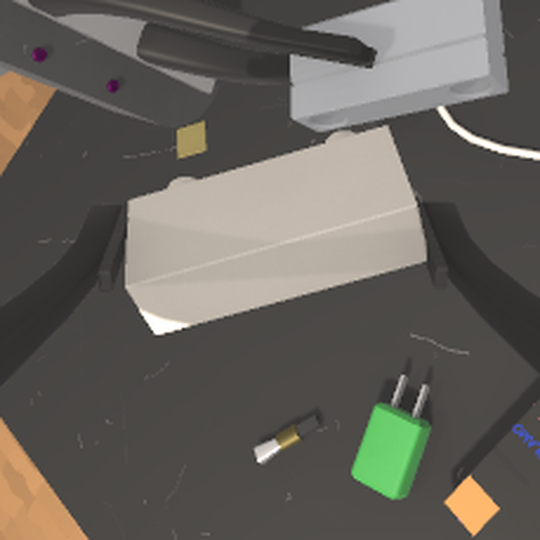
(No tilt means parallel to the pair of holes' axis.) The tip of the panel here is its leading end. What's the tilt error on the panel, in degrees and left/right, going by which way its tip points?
8.6° left
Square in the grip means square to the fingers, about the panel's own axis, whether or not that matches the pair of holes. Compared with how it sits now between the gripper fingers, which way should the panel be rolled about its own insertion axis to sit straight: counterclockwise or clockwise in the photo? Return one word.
clockwise
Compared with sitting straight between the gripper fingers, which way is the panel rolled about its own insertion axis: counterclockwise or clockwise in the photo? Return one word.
counterclockwise
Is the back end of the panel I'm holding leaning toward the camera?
Yes.
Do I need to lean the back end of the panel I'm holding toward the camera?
No.
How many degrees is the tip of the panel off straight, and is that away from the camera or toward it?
33.3°, away from the camera
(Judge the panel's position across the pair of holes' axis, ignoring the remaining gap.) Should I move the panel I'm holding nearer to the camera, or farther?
I should move it farther.
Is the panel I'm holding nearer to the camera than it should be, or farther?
It's nearer than it should be.
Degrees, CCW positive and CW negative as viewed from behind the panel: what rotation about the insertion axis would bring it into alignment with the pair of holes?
20.2°
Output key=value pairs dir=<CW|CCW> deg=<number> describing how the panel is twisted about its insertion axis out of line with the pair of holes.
dir=CW deg=20.2
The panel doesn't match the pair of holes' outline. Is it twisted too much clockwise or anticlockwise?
clockwise
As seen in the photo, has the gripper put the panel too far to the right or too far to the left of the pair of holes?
It has put it too far to the left.
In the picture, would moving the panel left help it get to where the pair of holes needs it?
No
